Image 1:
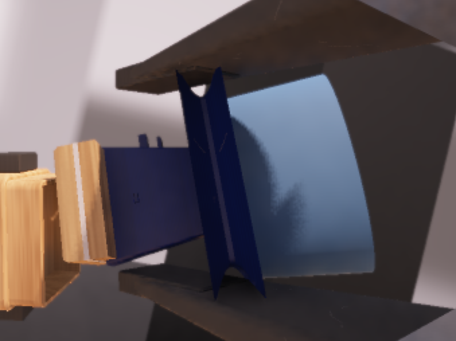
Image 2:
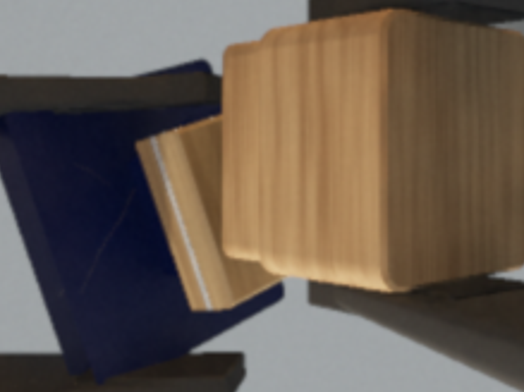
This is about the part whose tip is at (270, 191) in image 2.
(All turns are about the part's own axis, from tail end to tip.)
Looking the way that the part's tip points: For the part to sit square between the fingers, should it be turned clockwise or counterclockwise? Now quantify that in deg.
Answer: 12° counterclockwise
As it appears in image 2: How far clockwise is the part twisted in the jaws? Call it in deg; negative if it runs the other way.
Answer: -12
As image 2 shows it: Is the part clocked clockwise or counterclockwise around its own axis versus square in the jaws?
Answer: Counterclockwise
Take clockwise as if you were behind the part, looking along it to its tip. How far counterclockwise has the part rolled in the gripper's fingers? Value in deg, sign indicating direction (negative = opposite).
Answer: -12
